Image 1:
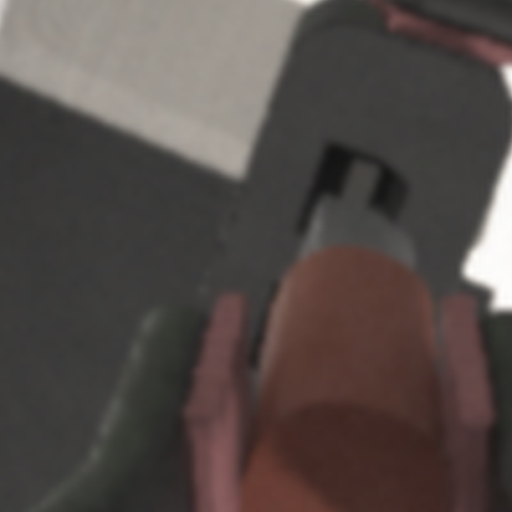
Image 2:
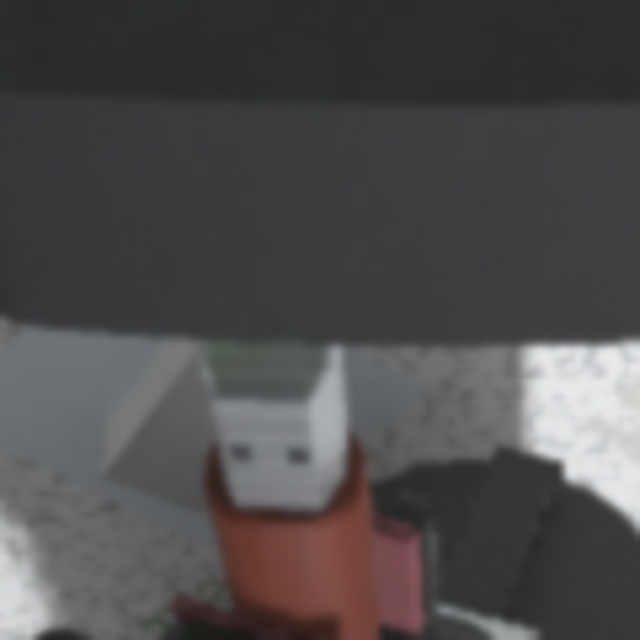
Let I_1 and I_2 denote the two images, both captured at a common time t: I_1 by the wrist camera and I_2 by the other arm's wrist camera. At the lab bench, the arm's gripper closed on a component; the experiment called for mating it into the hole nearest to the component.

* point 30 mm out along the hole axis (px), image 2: x=290, y=505
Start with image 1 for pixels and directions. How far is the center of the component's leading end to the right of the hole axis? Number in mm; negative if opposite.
0
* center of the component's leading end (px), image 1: x=352, y=257
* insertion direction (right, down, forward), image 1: [0.01, -0.24, 0.97]
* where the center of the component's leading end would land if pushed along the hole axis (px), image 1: x=354, y=201
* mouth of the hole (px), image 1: x=354, y=201
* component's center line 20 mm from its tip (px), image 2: x=294, y=529
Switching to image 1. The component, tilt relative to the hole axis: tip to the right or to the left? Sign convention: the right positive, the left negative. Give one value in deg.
0
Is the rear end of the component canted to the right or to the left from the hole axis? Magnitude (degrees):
0°
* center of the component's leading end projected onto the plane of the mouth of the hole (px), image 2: x=244, y=199
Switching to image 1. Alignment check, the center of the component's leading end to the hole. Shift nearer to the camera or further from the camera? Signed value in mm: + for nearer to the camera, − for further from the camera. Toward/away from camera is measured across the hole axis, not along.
0
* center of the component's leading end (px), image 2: x=266, y=353
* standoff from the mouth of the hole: 13 mm
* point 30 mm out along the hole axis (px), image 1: x=348, y=352
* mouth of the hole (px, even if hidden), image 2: x=244, y=199
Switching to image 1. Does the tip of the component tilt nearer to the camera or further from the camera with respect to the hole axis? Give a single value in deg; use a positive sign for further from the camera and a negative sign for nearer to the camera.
0
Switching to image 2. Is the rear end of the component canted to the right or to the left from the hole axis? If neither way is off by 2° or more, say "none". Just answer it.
none
